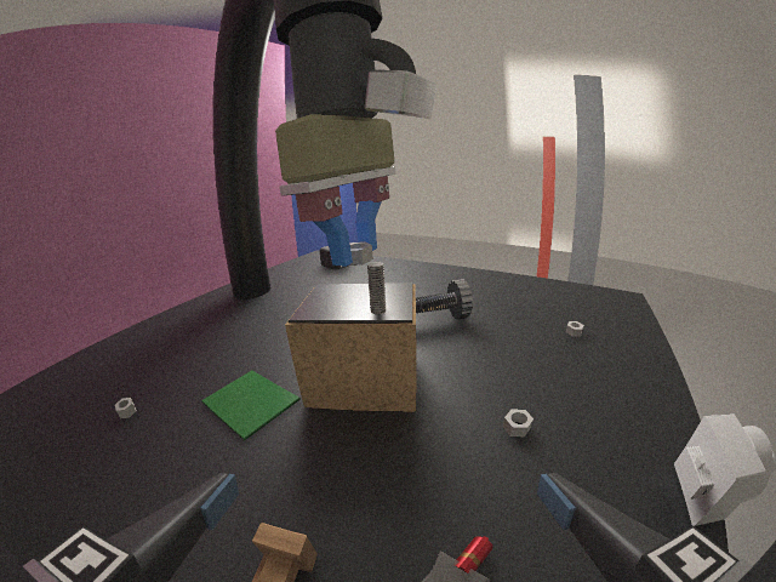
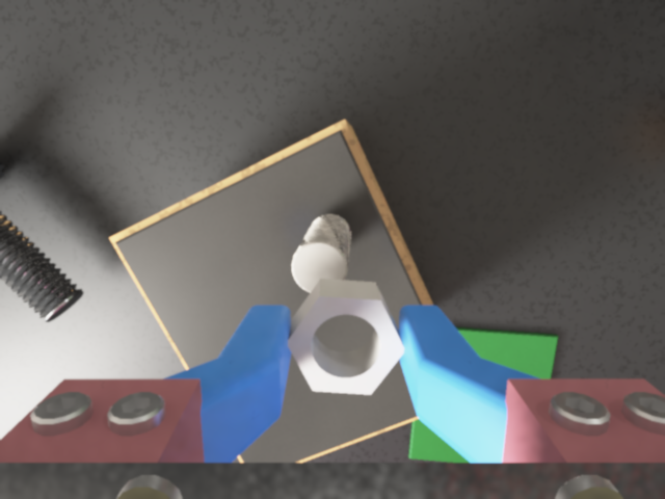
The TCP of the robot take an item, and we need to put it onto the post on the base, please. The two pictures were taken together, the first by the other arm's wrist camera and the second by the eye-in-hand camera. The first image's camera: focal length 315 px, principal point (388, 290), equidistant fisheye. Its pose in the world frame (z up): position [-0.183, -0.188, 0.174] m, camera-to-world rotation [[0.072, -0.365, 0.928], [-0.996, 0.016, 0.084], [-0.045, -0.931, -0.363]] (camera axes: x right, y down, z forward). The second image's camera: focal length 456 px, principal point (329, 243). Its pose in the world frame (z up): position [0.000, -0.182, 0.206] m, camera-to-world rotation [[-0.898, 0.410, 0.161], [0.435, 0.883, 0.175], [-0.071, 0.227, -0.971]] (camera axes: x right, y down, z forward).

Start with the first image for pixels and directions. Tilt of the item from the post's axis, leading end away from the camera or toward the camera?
Away
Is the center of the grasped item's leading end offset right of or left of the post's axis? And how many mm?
12.1 mm left
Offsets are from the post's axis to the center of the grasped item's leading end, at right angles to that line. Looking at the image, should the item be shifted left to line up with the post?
No
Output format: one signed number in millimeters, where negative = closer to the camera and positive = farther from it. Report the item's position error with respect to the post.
1.8
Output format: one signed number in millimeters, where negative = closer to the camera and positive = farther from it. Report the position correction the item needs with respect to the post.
-1.8
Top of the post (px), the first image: (375, 264)
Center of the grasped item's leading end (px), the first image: (357, 260)
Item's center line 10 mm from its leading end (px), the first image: (355, 246)
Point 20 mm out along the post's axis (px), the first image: (373, 234)
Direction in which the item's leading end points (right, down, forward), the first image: [0.10, 0.91, 0.41]
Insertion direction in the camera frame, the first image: [0.05, 0.93, 0.36]
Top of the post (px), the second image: (319, 268)
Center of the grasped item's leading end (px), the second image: (344, 323)
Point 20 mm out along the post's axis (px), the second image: (307, 302)
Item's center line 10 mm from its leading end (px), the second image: (345, 346)
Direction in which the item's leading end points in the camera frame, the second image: [0.00, -0.25, 0.97]
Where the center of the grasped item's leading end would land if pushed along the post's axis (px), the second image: (344, 318)
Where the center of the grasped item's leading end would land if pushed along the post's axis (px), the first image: (357, 264)
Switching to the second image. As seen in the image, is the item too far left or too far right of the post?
Too far right
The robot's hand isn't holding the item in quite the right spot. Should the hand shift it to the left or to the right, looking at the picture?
It should shift it to the left.
